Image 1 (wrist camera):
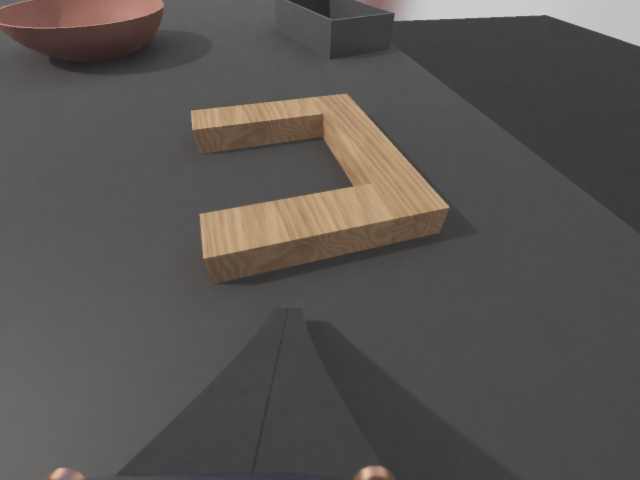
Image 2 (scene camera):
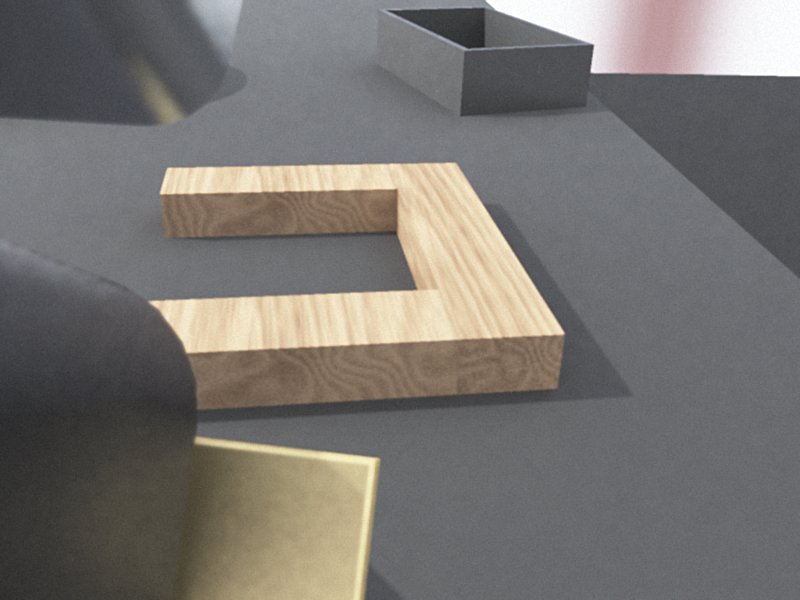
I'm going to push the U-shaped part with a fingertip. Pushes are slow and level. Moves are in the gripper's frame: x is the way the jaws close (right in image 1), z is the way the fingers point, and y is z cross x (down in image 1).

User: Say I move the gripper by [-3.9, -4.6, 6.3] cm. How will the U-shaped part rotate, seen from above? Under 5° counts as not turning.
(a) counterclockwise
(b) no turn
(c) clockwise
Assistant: c

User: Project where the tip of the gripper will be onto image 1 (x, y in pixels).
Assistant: [227, 198]

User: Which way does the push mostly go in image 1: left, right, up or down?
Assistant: up

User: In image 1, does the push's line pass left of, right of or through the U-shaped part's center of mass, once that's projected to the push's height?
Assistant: Left of it

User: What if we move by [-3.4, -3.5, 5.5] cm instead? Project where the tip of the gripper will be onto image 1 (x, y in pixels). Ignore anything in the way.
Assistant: [234, 218]
